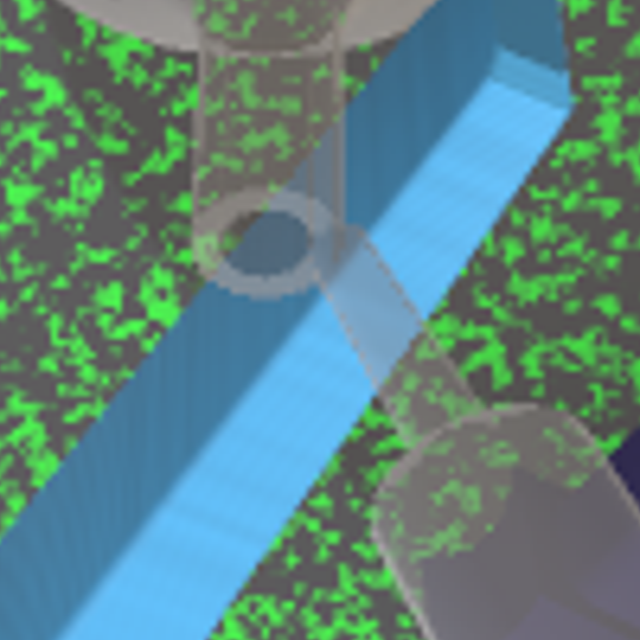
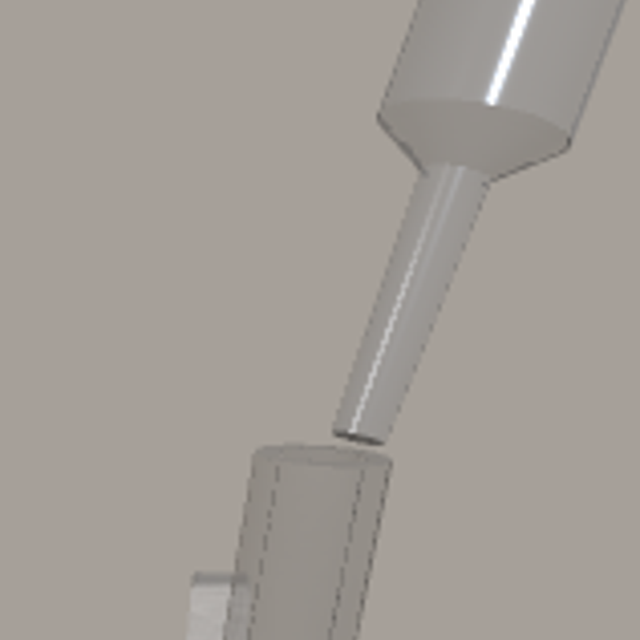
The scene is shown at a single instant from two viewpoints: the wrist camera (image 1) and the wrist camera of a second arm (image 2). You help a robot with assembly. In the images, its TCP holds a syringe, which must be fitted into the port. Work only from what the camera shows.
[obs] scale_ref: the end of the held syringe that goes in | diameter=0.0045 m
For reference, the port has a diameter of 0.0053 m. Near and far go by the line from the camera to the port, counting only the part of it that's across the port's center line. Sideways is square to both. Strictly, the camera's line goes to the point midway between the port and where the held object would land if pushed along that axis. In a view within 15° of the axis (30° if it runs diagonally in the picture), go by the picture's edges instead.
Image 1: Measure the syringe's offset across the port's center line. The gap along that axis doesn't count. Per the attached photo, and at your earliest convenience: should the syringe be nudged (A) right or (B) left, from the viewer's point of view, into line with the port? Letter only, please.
B

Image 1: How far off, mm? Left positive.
-4 mm

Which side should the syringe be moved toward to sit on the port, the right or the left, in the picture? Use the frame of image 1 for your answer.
left

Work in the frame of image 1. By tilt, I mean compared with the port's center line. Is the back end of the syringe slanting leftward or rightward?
It slants rightward.

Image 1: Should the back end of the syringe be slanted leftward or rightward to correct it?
It should be slanted leftward.

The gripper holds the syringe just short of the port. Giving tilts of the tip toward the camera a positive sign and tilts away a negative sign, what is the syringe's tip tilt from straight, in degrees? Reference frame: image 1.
-2°
